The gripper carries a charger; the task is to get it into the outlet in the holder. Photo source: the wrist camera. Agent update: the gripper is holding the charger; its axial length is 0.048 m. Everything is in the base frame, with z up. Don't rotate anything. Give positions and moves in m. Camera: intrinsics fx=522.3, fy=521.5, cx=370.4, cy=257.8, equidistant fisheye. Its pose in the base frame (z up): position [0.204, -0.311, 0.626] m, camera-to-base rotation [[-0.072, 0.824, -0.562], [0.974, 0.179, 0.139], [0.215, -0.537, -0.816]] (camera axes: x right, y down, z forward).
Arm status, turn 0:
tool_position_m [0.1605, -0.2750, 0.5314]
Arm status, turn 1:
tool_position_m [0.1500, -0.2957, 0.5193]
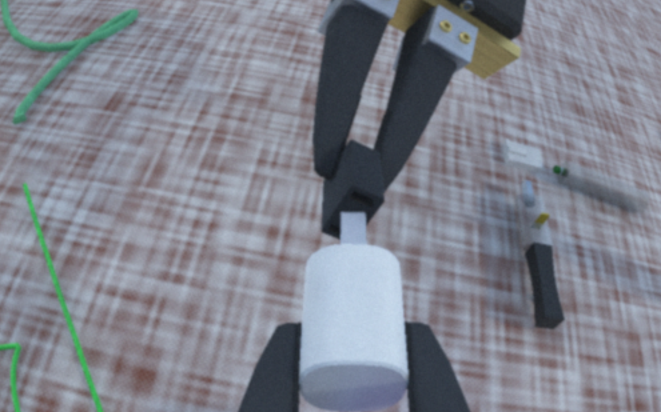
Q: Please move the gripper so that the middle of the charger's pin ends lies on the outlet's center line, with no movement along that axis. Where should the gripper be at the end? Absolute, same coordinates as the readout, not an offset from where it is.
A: [0.1493, -0.2963, 0.5223]
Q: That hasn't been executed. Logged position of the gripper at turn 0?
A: [0.1605, -0.2750, 0.5314]
